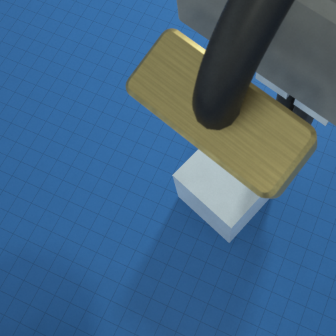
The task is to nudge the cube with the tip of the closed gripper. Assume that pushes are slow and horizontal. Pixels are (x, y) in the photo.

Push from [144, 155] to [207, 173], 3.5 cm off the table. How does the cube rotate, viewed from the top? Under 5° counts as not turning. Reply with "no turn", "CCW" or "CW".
no turn
